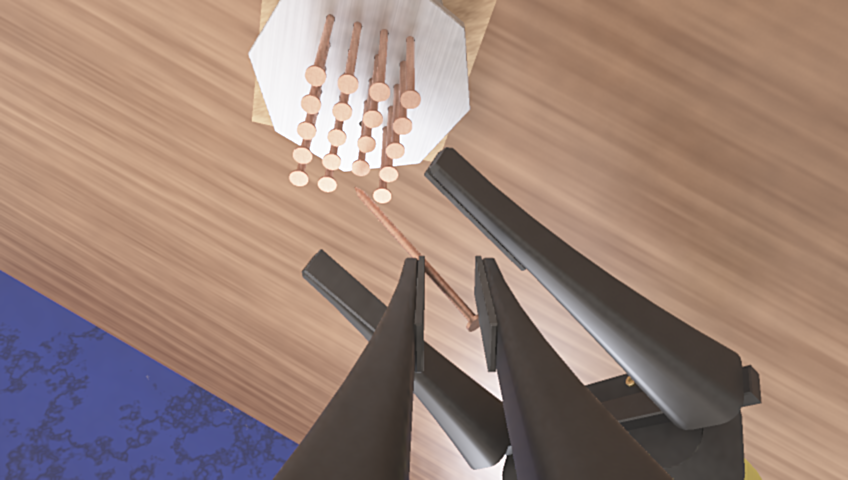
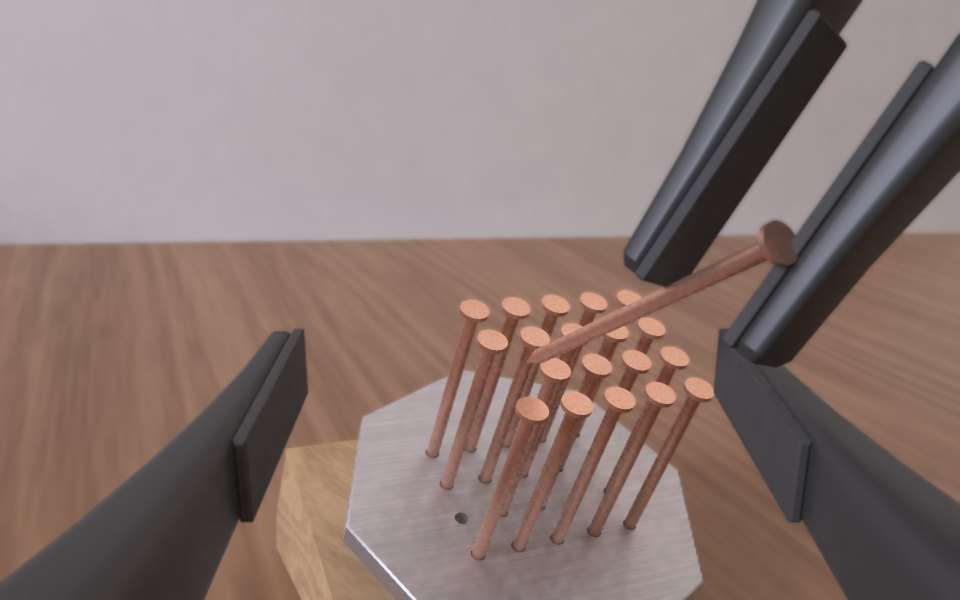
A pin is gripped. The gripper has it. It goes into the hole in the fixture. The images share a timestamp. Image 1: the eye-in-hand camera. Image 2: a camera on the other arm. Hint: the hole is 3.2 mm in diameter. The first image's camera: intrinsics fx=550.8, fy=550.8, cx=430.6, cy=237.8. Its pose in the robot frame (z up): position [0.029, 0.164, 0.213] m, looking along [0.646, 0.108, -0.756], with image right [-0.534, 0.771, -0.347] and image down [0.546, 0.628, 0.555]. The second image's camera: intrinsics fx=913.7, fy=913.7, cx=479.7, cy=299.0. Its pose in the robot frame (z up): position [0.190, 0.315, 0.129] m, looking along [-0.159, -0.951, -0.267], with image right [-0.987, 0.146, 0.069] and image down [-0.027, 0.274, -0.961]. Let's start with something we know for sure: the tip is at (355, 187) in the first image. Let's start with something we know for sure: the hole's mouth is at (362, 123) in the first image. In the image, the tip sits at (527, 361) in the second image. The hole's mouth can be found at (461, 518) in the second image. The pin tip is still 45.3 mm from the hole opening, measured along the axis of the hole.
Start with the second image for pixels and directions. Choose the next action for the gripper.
Swing the pin's back end 23 degrees left and 27 degrees away from the camera, pivoting on its tip. Shift the pin 2 mm left and 2 mm toward the camera. Then push it straight in.
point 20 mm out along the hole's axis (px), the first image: (359, 152)
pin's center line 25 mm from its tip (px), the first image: (395, 232)
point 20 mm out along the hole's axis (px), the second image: (483, 455)
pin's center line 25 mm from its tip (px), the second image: (602, 326)
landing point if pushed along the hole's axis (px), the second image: (473, 514)
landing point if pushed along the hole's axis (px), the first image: (363, 117)
